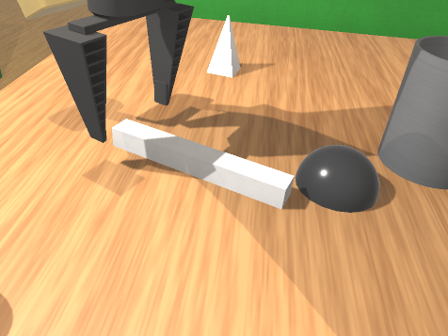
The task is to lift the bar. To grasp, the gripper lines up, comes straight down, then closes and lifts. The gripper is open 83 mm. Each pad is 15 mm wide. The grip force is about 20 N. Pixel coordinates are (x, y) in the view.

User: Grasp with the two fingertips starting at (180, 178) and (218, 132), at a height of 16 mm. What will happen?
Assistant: It's held firmly, and lifts cleanly.
